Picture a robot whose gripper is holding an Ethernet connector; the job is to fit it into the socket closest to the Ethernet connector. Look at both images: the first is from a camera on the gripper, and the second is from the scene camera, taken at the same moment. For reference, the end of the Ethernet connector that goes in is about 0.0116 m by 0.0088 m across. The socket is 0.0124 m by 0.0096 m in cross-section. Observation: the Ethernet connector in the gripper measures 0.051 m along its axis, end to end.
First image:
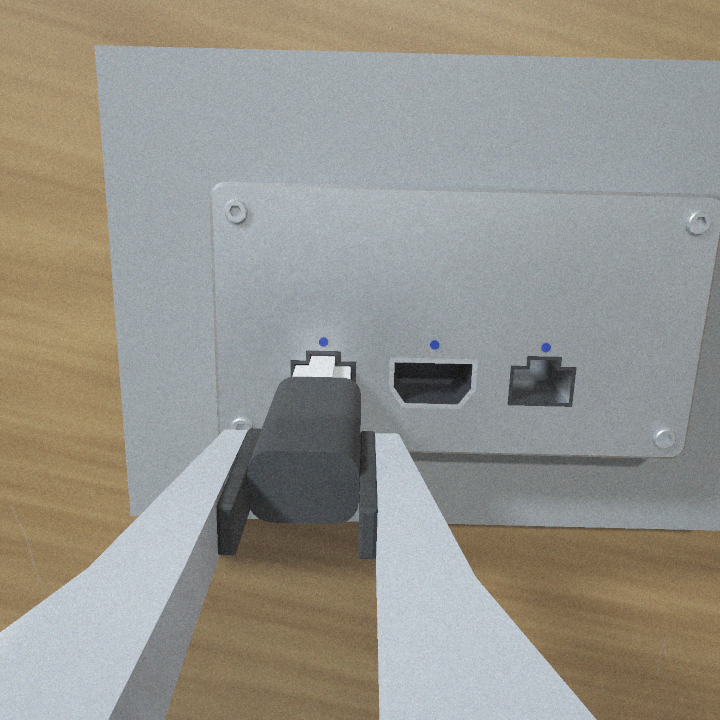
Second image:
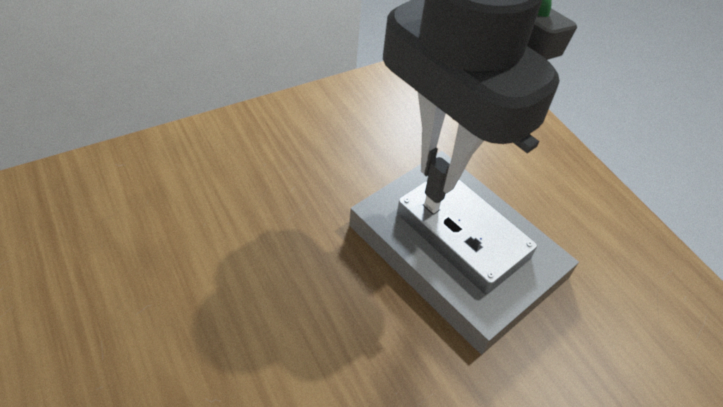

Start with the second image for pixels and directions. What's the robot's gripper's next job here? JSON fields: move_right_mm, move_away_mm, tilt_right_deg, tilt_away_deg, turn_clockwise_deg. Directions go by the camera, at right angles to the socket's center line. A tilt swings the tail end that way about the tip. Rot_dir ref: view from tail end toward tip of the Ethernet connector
{"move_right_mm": -0.1, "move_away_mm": -0.1, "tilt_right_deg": 0, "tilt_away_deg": 0, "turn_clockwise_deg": 0}
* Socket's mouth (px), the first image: x=323, y=380
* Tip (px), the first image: x=323, y=380
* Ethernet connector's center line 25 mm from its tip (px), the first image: x=315, y=423
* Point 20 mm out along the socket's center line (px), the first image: x=317, y=414
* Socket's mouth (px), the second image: x=431, y=207
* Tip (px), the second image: x=431, y=207
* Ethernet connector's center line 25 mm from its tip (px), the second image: x=436, y=187
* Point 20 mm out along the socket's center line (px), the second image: x=435, y=191
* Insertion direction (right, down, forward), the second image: [-0.07, 0.63, 0.77]
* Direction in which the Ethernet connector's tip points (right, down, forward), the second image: [-0.07, 0.63, 0.77]
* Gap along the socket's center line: 0 mm
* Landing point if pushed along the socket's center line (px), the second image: x=431, y=207
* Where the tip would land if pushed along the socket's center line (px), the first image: x=323, y=380
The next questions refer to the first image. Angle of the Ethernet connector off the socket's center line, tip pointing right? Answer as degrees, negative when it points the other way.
0.0
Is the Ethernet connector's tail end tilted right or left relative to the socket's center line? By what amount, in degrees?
0.0°
